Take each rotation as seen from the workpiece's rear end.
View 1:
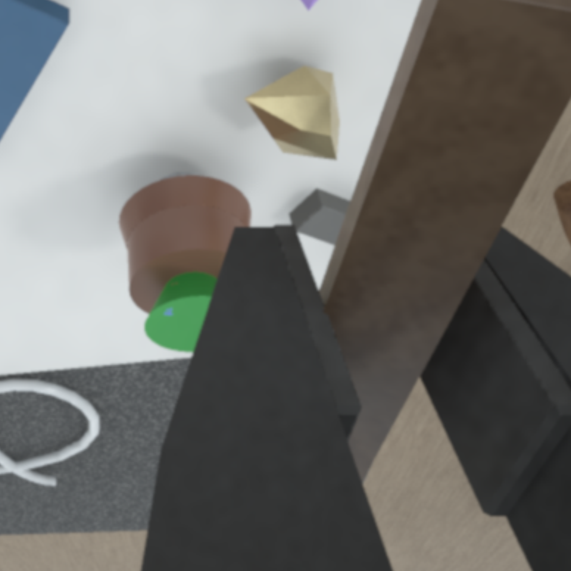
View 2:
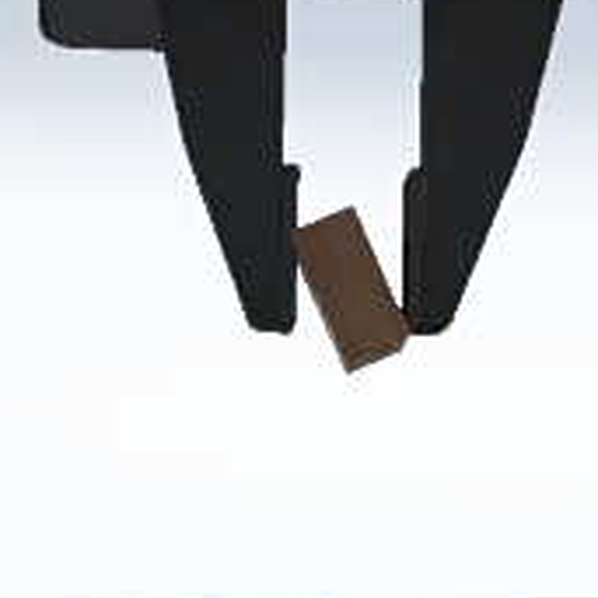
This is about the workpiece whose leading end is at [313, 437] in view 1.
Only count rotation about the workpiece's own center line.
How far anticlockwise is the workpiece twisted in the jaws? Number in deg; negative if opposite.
-25

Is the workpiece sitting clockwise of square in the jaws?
yes
